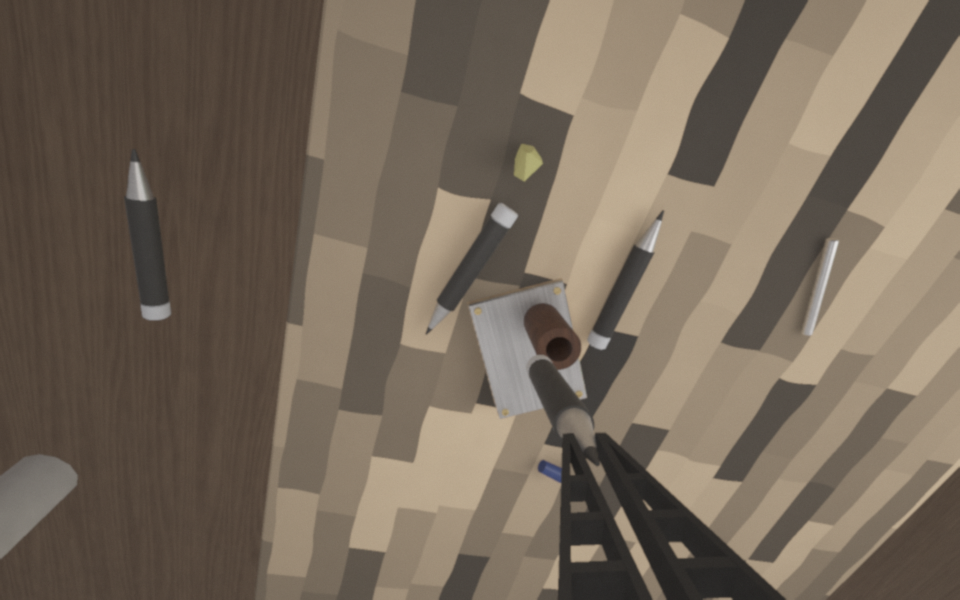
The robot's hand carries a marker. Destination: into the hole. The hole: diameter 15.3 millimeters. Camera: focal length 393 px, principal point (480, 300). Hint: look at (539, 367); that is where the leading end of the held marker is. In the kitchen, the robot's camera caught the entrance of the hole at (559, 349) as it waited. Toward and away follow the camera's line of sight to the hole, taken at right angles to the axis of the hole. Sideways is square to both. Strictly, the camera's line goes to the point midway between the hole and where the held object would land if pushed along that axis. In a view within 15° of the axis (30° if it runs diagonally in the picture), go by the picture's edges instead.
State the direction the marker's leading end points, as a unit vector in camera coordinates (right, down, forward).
[-0.01, -0.09, 1.00]
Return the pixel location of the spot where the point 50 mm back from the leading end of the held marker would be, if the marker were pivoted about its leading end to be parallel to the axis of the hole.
(560, 417)
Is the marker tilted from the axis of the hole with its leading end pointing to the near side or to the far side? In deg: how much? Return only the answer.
Far side, 9°
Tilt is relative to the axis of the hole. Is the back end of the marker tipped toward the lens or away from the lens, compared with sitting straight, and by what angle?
Toward the lens, 9°
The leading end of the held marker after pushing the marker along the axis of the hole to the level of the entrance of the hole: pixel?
(535, 357)
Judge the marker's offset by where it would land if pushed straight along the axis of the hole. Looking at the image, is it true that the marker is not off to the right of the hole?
Yes
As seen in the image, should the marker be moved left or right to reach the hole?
Right
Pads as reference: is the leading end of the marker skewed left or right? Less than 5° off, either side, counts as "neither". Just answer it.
neither
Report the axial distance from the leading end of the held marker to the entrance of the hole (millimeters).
12.9 mm
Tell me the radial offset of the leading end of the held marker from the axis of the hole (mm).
14.5 mm
